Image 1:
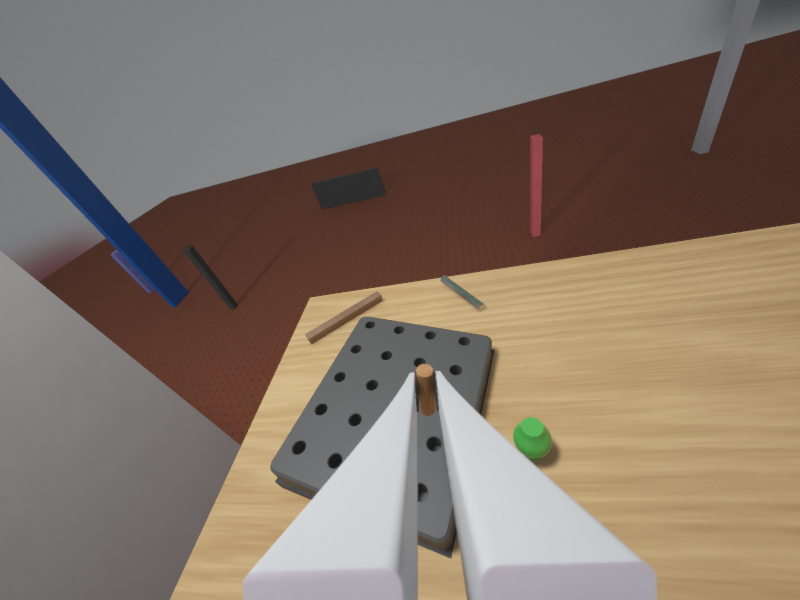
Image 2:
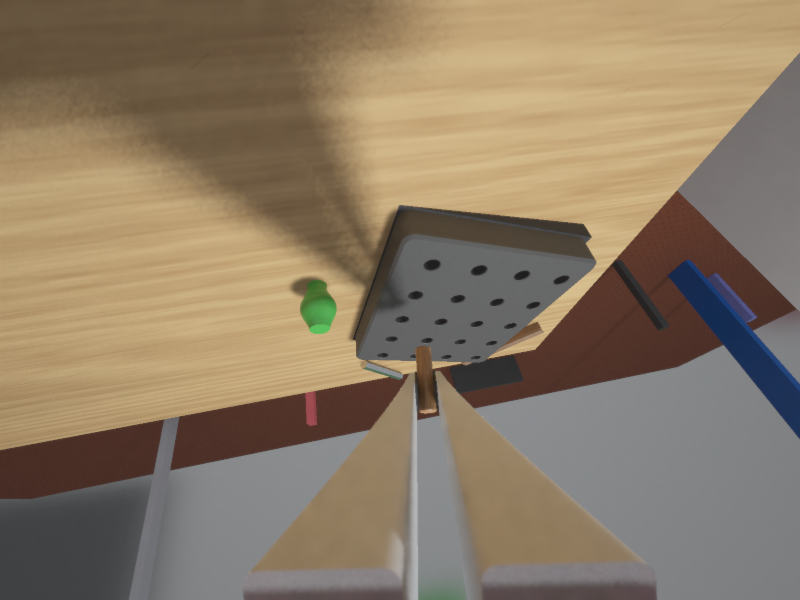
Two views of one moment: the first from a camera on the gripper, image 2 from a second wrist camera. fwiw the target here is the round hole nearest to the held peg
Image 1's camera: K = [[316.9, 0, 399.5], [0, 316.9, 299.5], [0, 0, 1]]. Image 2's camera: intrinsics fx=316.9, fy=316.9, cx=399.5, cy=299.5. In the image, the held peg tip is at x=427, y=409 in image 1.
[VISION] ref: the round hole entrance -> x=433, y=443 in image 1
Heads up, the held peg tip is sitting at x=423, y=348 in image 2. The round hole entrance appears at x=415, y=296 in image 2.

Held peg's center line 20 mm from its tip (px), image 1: x=425, y=385
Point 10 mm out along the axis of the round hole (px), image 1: x=432, y=435
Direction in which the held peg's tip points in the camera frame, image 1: [0.10, 0.79, 0.60]
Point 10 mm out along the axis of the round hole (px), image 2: x=417, y=311
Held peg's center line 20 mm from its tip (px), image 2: x=426, y=386
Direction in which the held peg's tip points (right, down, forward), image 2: [-0.04, -0.87, 0.48]
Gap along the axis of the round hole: 29.9 mm
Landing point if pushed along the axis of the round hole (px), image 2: x=415, y=300
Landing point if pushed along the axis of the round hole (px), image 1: x=433, y=435
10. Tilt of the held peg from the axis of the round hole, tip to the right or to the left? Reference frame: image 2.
Right
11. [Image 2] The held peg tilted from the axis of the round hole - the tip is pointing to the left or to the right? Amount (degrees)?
4 degrees right
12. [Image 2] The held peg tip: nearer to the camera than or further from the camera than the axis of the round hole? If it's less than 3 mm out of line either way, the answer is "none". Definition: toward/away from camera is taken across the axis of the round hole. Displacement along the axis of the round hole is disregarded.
Further
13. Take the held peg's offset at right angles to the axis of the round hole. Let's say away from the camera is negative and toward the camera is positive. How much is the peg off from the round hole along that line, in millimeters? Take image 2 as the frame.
-4.9 mm
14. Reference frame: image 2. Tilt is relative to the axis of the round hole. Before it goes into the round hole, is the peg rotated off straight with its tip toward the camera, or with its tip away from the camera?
It's rotated with its tip toward the camera.
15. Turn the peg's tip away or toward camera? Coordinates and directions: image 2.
away
